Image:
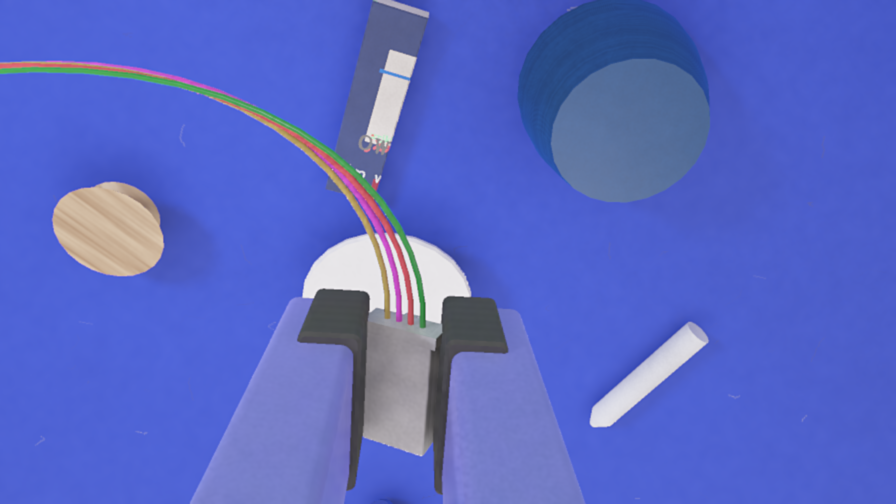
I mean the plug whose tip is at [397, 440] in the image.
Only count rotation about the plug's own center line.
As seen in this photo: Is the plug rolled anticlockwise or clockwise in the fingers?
clockwise
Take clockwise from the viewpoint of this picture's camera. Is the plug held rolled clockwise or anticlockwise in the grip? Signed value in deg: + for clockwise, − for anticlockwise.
24
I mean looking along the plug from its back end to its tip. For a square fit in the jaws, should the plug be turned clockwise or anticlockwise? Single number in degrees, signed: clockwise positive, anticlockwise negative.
-24
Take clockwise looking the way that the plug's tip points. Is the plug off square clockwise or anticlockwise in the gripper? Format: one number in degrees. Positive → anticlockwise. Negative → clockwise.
-24
